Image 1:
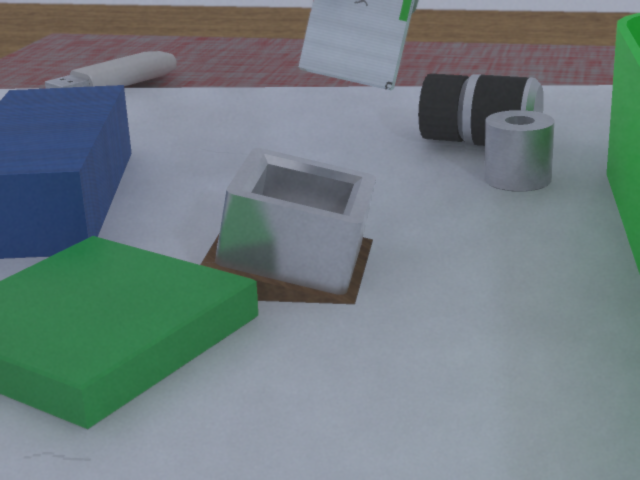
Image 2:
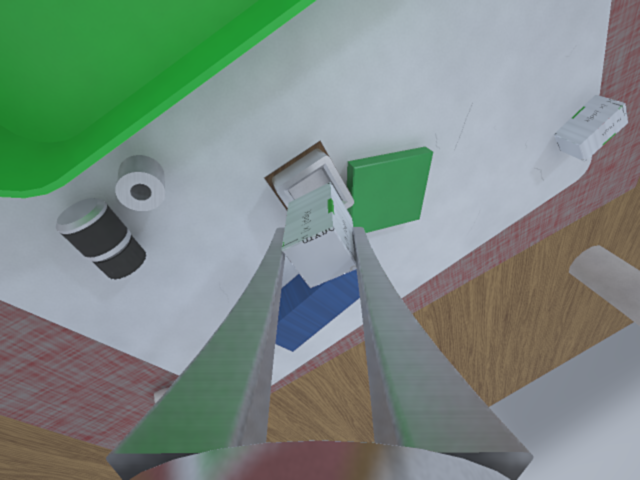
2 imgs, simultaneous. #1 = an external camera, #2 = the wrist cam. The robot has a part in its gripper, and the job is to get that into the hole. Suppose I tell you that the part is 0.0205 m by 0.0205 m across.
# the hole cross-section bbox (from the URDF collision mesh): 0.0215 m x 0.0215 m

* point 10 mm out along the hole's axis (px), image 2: [321, 203]
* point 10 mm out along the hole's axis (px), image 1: [312, 143]

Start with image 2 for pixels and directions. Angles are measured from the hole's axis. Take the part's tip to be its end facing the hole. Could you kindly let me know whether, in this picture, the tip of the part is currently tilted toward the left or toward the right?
The tip is tilted toward the right.

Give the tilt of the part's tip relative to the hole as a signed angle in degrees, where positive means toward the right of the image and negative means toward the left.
+14.4°
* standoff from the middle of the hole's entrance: 25.7 mm
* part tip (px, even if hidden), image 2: [320, 210]

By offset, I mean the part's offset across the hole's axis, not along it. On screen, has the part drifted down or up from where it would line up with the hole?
Up
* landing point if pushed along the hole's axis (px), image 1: [326, 184]
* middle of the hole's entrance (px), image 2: [316, 196]
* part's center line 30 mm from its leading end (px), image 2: [320, 250]
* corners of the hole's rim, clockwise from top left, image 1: [269, 157], [355, 177], [343, 211], [250, 189]
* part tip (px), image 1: [347, 80]
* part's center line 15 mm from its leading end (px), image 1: [362, 14]
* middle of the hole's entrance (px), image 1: [304, 183]

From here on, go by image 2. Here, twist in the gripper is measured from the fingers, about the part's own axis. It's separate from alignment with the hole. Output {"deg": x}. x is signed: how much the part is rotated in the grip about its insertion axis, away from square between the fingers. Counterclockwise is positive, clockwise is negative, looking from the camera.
{"deg": 28.5}

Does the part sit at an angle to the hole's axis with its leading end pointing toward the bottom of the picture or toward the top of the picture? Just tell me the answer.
up
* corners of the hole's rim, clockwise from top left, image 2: [288, 191], [324, 167], [343, 201], [309, 223]
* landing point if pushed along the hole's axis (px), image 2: [307, 192]

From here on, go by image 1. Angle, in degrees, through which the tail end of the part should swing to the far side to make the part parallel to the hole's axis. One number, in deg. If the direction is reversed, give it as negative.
-16.7
